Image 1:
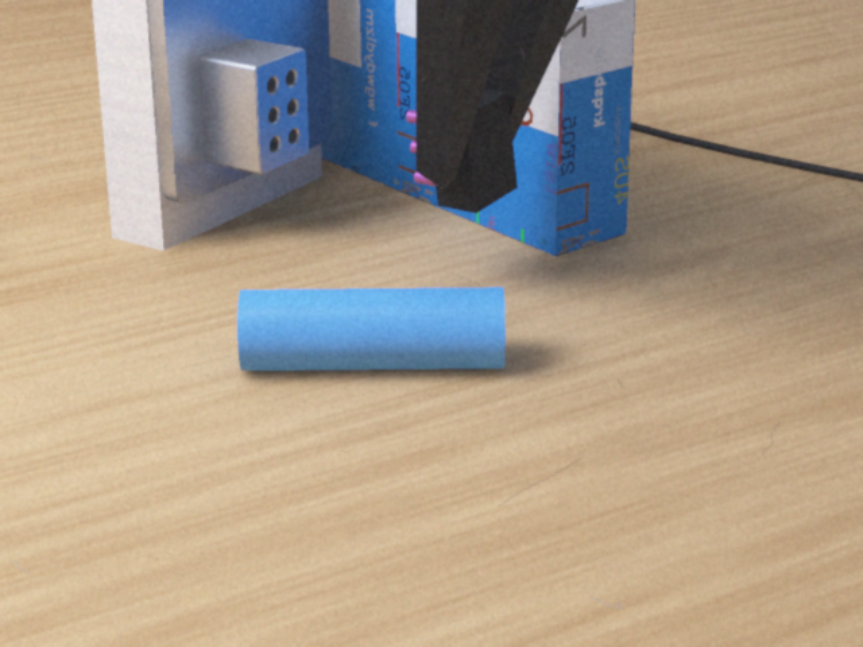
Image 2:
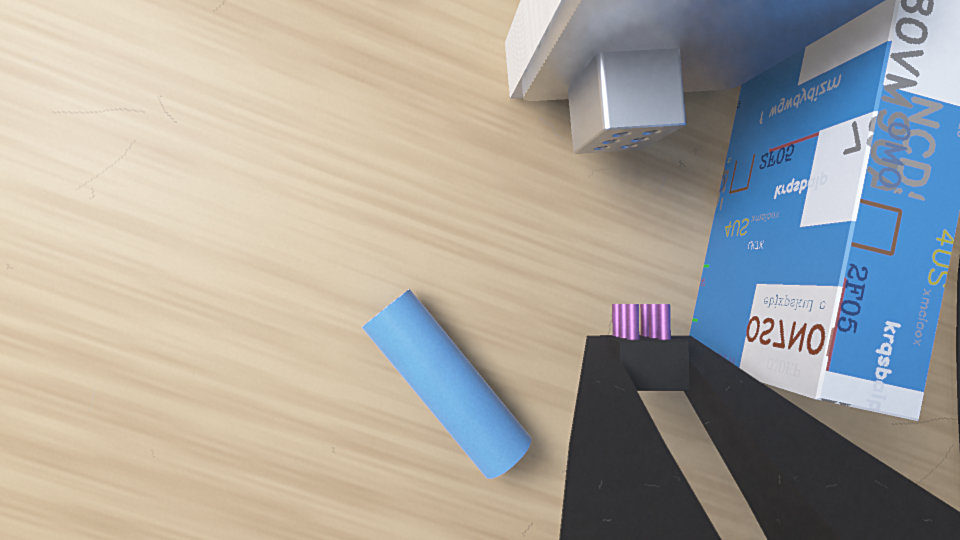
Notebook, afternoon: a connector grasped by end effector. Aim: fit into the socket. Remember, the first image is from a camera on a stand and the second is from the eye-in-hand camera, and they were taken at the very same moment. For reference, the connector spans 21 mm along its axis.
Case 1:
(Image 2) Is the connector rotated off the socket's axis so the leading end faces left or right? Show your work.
Leading end at (639, 304)
20 mm back along its center line: (640, 379)
If it were straight, that would be at (646, 377)
The difference has a component of 5.3 px left
At about 3.86 px/mm, that's 5.3 / 3.86 = 1.4 mm
Its tail end leans asin(1.4 / 20) = 4° that way, so its leading end points right
Answer: Right

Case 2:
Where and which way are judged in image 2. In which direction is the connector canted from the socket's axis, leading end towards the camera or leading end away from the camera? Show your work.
Leading end at (639, 304)
20 mm back along its center line: (640, 379)
If it were straight, that would be at (646, 377)
The difference has a component of 1.3 px towards the camera
At about 0.77 px/mm, that's 1.3 / 0.77 = 1.7 mm
Its tail end leans asin(1.7 / 20) = 5° that way, so its leading end points away from the camera
Answer: Away

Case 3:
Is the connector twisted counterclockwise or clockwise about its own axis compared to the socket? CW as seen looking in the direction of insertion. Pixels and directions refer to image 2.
Counterclockwise

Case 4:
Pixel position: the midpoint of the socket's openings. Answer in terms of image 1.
(283, 111)

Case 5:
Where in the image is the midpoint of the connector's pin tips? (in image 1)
(424, 141)

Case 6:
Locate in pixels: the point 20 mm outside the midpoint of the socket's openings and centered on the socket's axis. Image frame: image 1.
(345, 124)

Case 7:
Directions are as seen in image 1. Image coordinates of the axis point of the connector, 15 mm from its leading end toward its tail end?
(471, 149)

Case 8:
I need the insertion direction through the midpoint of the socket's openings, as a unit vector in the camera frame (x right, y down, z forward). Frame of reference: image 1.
[-0.83, -0.22, 0.51]

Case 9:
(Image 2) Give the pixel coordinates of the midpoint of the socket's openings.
(625, 140)

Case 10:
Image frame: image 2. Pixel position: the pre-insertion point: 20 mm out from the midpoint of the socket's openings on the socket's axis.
(632, 214)

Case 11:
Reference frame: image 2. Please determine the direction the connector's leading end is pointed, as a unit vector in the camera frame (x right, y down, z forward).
[0.00, -1.00, 0.06]

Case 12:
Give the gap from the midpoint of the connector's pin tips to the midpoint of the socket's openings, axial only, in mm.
44.1

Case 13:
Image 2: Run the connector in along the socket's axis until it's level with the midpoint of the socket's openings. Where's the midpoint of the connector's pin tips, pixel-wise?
(625, 141)

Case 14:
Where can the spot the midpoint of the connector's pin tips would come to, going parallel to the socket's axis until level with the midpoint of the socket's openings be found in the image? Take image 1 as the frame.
(283, 112)

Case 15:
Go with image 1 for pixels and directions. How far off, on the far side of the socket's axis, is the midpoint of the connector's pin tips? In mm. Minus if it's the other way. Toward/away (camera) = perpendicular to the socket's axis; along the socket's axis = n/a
+0.1

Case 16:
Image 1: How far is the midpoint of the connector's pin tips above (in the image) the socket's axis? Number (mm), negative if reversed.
-0.3

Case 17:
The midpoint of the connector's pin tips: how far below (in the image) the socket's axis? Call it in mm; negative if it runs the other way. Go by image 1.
+0.3
